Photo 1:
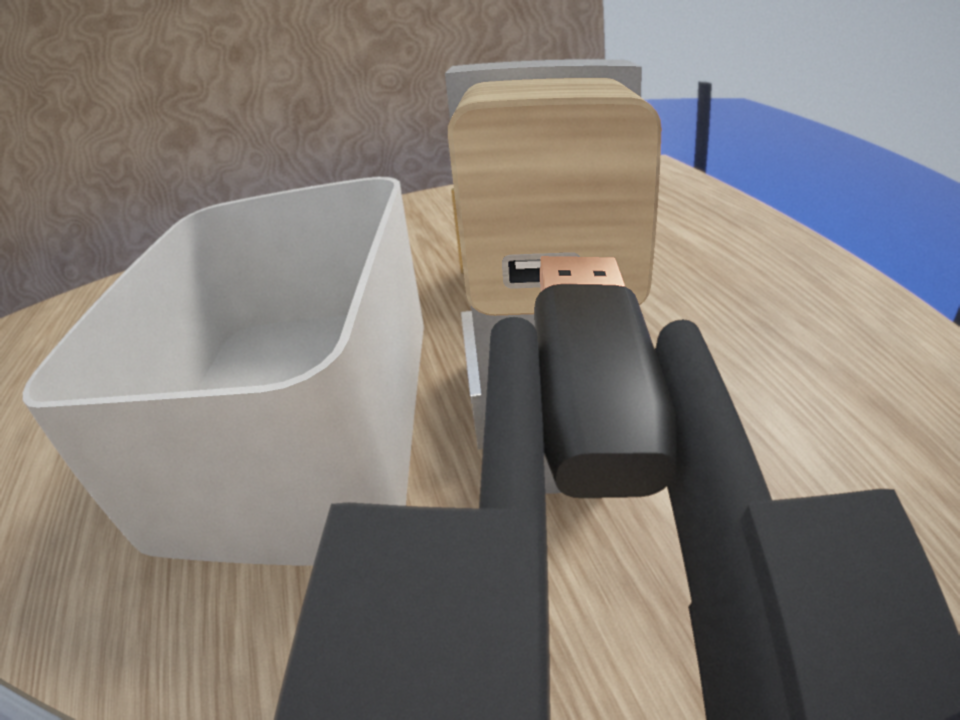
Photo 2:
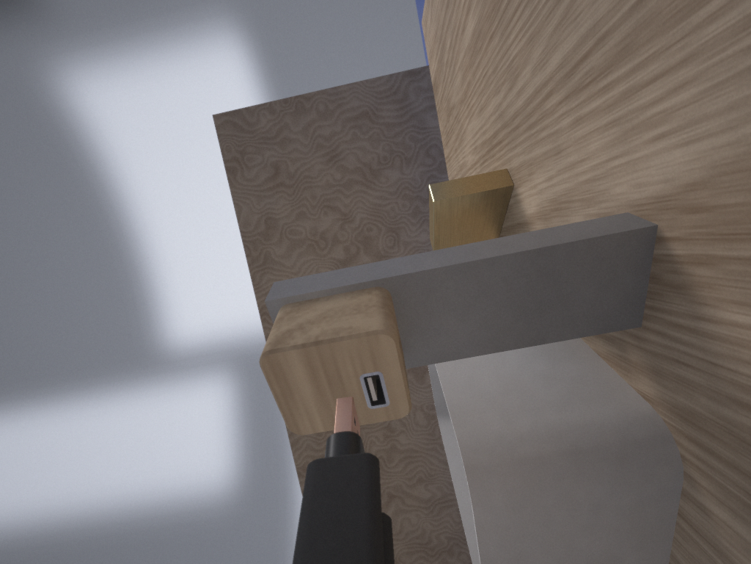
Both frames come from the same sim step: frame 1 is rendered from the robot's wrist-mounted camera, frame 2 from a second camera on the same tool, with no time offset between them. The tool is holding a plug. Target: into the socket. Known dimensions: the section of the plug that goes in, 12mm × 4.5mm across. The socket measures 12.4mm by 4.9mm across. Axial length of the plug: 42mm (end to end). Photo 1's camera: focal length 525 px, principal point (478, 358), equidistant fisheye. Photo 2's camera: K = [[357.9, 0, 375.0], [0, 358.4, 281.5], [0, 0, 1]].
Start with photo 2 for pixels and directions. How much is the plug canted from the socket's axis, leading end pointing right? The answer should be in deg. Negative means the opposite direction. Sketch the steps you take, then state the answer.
Leading end at (348, 412)
10 mm back along its center line: (347, 443)
If it were straight, that would be at (347, 443)
The difference has a component of 0.2 px right
At about 3.99 px/mm, that's 0.2 / 3.99 = 0.1 mm
Its back end leans asin(0.1 / 10) = 1° that way, so its leading end points left
So: -1
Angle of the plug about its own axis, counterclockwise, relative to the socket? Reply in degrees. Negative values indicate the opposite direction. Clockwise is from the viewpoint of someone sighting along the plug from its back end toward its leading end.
-3
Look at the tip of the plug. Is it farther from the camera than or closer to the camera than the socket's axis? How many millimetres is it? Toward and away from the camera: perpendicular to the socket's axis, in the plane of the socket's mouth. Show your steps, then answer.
Photo 2: leading end at (348, 412), socket at (375, 390)
Photo 1: leading end at (577, 268), socket at (541, 270)
Let g be the gap along the axis, d the offset away from photo 2's camera, and s the offset to the right in photo 2
s ≈ -7.7 mm
In photo 2 it looks 5.5 mm out along the axis: 0.69 g + 0.72 d + 0.03 s = 5.5
In photo 1 it looks 5.7 mm across the axis (right is positive): -0.96 d - 0.28 s = 5.7
Solving: g = 12.2 mm, d = -3.7 mm
So: closer, 3.7 mm
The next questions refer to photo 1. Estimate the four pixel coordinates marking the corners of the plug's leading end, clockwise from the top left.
(540, 255), (615, 257), (612, 281), (539, 280)
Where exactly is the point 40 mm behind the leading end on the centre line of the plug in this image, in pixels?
(613, 460)
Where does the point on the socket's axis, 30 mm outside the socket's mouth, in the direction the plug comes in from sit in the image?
(551, 372)
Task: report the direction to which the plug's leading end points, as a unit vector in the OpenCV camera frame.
[0.06, -0.61, 0.79]
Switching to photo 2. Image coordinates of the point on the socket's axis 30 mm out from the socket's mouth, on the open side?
(378, 481)
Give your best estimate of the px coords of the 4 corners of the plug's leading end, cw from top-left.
(336, 398), (353, 395), (360, 427), (344, 429)
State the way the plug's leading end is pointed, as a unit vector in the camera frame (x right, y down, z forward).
[-0.04, -0.45, 0.89]
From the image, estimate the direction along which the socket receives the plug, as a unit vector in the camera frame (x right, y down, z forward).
[-0.03, -0.45, 0.89]
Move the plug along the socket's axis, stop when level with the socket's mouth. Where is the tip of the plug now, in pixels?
(350, 381)
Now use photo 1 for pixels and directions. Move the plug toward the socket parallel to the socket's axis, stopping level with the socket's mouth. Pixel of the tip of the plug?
(570, 236)
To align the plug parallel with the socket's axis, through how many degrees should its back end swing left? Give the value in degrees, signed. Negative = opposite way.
0
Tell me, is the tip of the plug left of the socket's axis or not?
no
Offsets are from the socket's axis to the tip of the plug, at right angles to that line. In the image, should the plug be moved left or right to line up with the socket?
Left
